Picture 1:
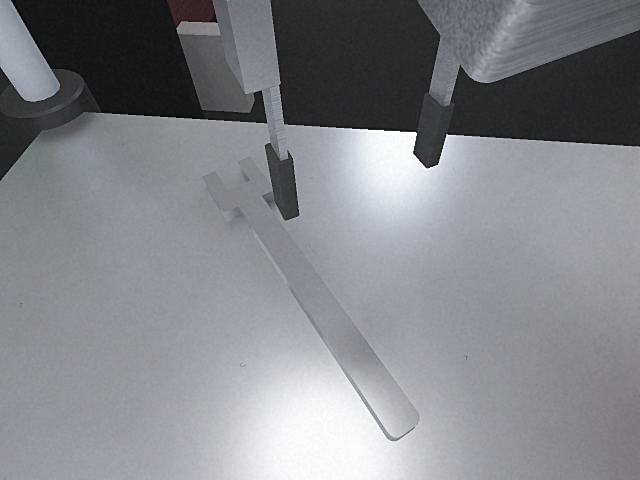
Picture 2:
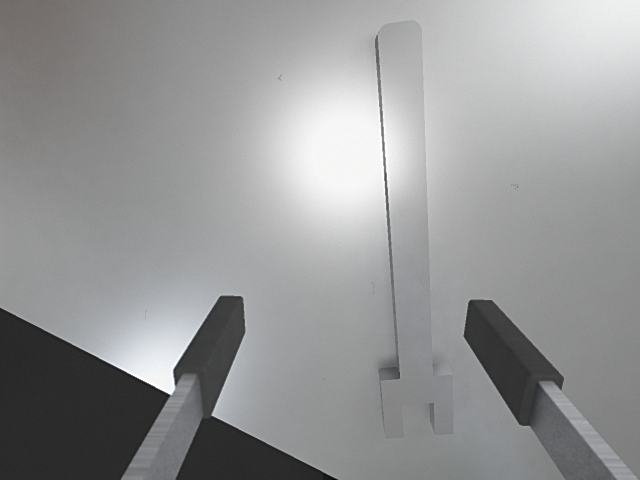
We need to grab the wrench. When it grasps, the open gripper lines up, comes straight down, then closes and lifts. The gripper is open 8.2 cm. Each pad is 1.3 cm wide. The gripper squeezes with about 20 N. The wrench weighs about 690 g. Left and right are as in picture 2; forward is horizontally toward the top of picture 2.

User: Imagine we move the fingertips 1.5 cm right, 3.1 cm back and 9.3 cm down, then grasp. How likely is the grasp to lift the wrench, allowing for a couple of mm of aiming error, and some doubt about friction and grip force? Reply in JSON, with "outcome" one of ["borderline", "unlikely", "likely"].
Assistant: {"outcome": "borderline"}

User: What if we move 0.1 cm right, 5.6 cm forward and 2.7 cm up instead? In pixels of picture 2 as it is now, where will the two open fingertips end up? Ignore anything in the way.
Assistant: (212, 172) and (537, 174)

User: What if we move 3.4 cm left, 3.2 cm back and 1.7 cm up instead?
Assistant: (145, 417) and (374, 422)
